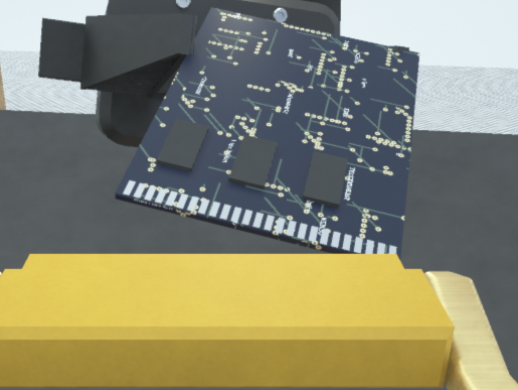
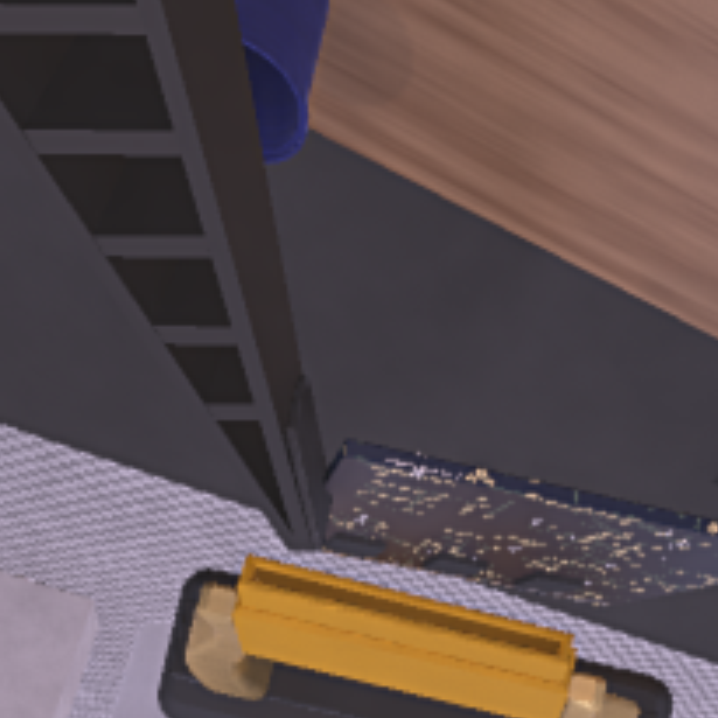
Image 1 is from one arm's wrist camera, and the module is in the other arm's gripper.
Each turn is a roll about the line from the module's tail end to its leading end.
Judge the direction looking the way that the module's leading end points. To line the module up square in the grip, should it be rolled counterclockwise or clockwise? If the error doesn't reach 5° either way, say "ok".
Counterclockwise
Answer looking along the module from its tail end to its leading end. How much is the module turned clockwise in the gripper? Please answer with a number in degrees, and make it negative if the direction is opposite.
+7
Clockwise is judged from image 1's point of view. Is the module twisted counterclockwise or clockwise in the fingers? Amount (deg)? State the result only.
7° counterclockwise
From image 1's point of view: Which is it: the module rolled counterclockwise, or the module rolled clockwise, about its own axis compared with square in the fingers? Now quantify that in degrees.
7° counterclockwise
